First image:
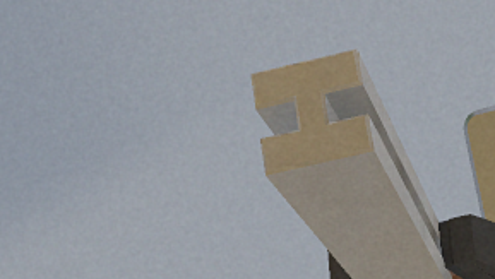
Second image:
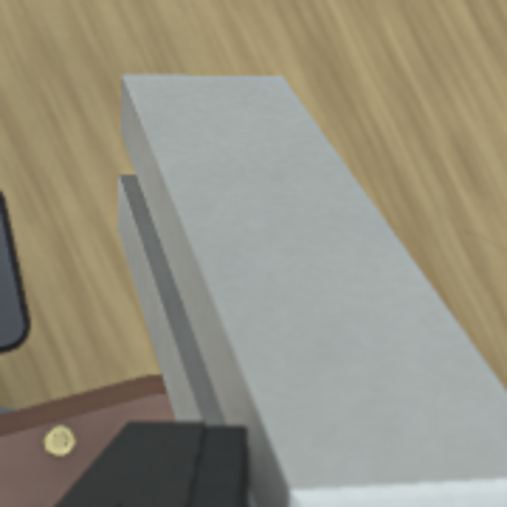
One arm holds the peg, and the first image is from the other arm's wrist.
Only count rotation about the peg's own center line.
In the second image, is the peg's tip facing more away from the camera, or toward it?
Away

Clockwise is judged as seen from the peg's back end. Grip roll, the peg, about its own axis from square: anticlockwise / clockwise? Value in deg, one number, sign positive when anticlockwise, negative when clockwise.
-4

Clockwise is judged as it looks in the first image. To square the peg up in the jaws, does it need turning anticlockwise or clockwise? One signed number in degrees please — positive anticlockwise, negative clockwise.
-4
